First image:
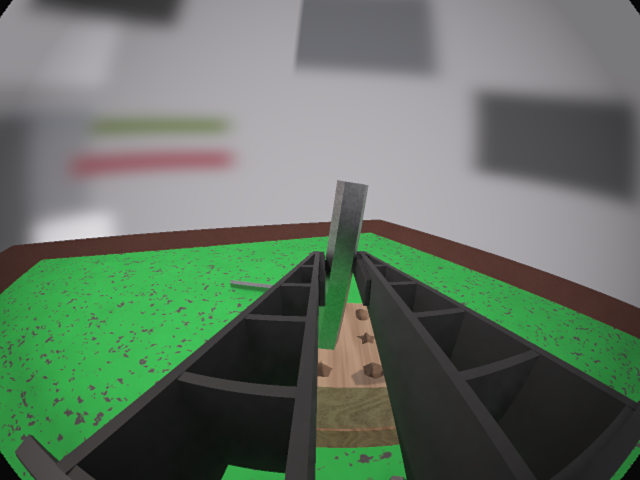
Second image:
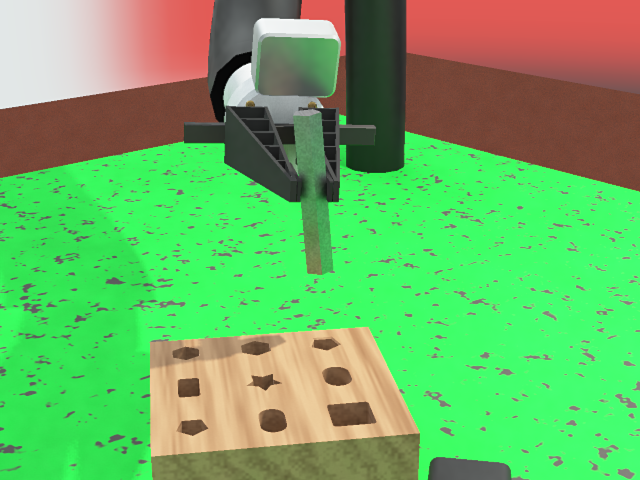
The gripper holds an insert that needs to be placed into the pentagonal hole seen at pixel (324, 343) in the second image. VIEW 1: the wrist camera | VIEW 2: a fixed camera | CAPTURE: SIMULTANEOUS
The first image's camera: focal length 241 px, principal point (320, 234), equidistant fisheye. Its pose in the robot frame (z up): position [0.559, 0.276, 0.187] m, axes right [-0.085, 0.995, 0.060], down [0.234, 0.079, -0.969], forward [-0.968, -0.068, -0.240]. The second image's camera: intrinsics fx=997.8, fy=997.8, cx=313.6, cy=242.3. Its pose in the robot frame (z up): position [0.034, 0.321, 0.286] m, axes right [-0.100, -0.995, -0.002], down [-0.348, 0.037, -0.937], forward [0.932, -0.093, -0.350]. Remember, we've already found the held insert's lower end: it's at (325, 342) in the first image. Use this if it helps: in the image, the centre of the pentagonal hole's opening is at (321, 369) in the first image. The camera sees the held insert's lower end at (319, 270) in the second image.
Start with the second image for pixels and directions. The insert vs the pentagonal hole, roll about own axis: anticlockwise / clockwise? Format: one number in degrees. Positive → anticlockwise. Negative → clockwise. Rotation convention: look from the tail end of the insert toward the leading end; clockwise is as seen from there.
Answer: 1.3
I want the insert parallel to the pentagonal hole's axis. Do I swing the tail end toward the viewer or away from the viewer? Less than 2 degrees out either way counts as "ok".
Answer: ok
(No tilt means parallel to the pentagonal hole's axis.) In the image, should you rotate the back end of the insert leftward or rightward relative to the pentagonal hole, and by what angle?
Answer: Rightward, 4.4°
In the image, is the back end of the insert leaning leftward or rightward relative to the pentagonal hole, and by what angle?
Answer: Leftward, 4.4°
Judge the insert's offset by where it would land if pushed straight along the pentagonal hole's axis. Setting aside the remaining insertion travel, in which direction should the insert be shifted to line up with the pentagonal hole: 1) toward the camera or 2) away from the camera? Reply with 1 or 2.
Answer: 1
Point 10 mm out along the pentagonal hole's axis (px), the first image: (322, 357)
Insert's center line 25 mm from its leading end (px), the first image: (333, 299)
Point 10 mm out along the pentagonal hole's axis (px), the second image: (324, 323)
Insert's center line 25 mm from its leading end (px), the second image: (315, 219)
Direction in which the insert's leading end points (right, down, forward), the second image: [0.08, 0.93, 0.35]
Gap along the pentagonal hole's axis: 32 mm
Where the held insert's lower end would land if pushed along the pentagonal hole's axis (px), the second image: (319, 332)
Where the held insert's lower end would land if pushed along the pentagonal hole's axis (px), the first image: (321, 383)
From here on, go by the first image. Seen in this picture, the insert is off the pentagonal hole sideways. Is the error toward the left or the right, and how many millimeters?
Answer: Toward the right, 1 mm
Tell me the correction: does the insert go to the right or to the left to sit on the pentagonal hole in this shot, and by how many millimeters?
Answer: To the left, 1 millimeter
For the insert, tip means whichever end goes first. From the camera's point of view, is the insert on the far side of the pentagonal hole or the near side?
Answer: The near side
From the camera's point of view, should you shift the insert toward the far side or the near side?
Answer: The far side
